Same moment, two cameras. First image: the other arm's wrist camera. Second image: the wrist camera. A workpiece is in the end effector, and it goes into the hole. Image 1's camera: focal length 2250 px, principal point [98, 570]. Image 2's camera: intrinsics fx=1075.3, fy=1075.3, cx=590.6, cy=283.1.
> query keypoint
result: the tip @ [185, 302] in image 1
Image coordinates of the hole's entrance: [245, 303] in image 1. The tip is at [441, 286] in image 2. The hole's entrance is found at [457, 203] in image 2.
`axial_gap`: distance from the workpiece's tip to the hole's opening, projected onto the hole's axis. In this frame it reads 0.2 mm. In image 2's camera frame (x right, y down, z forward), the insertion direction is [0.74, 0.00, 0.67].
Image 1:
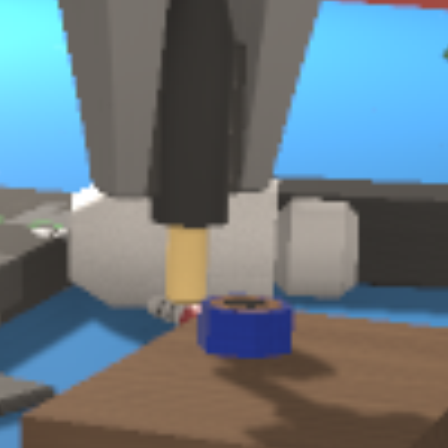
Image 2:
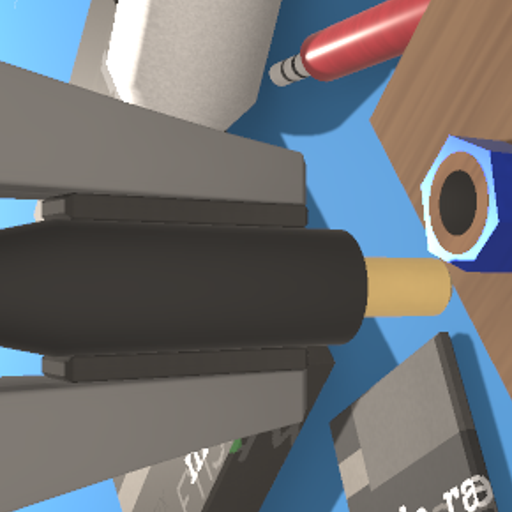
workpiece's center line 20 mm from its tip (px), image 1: [191, 152]
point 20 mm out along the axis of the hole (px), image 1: [253, 153]
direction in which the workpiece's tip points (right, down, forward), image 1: [-0.03, 0.95, 0.32]
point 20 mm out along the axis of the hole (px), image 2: [256, 190]
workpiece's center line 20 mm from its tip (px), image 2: [241, 287]
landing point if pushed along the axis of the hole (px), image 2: [442, 286]
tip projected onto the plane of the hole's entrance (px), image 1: [185, 303]

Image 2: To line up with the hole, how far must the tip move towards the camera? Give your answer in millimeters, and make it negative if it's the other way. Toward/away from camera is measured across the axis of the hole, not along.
2

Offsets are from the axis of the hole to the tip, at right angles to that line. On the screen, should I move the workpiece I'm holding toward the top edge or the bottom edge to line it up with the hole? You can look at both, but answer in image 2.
top

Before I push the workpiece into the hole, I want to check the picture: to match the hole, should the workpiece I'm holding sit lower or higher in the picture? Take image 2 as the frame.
higher

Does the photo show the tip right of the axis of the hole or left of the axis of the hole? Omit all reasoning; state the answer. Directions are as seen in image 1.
left

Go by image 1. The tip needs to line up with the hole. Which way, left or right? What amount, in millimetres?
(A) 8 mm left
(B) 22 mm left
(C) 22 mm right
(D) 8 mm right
D
